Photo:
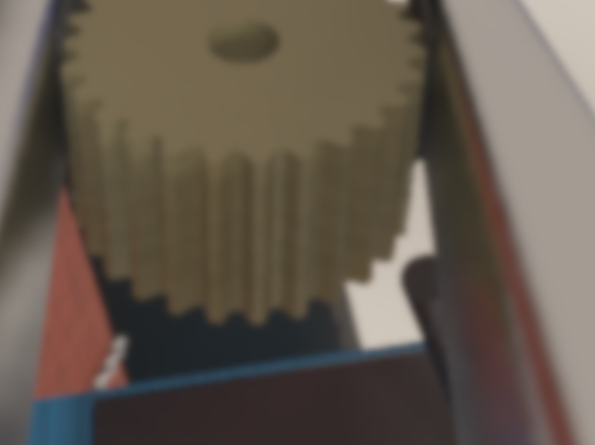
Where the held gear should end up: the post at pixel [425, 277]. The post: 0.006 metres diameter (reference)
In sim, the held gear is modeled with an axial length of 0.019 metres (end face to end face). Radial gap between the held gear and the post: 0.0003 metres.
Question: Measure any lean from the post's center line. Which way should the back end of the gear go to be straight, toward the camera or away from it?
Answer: Toward the camera, by 10°.
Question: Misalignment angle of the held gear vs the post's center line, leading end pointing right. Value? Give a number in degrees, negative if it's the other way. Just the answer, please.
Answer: -19
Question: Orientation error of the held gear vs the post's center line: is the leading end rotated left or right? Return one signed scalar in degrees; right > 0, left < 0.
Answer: -19
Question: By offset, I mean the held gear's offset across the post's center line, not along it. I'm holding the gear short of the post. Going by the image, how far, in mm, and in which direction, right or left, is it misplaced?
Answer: 14 mm, left
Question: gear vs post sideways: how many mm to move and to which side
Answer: 14 mm, right
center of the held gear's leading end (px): (242, 194)
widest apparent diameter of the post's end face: 53 px
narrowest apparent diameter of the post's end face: 47 px
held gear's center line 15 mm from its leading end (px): (243, 74)
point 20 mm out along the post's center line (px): (392, 188)
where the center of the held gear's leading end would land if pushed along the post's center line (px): (312, 326)
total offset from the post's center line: 14 mm
